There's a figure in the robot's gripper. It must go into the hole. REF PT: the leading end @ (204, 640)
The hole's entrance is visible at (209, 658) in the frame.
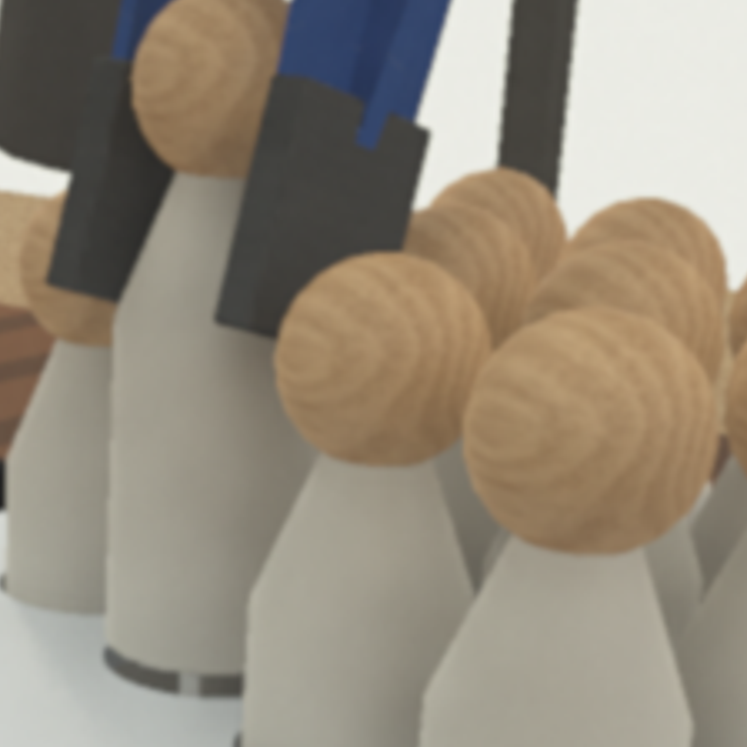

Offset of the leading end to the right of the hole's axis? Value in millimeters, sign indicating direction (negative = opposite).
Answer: -1
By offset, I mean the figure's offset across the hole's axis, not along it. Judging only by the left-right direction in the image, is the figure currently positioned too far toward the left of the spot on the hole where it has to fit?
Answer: Yes
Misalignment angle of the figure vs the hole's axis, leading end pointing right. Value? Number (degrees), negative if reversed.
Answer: 0
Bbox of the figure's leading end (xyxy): [109, 609, 300, 675]
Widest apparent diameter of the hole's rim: 213 px
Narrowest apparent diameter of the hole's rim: 75 px
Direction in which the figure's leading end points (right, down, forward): [-0.04, 0.94, 0.34]
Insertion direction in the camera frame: [-0.04, 0.94, 0.34]
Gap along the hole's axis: 3 mm
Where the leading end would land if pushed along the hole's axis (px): (203, 658)
